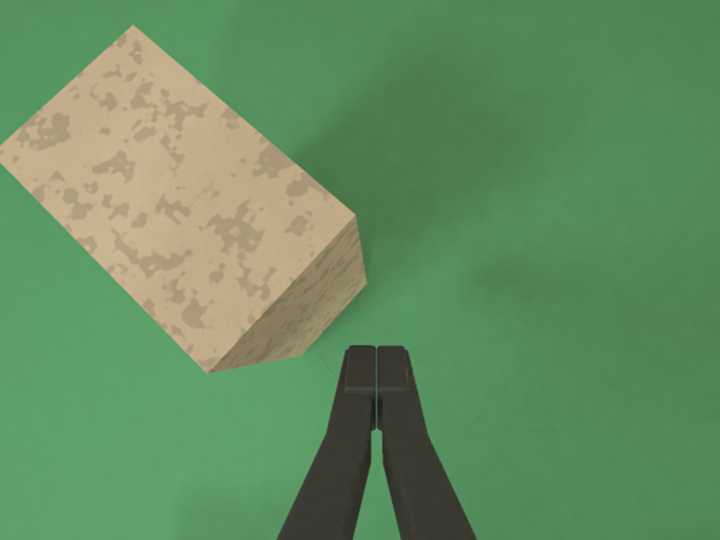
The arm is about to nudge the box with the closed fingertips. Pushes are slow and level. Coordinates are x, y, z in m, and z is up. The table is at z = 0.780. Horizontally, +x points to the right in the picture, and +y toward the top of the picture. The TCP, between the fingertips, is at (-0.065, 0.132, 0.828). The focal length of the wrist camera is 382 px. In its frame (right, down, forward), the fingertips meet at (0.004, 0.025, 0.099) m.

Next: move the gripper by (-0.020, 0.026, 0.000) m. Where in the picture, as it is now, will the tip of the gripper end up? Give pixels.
(303, 265)

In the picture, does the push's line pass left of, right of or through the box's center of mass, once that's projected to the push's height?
Right of it

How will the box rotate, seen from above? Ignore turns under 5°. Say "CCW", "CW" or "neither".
CCW
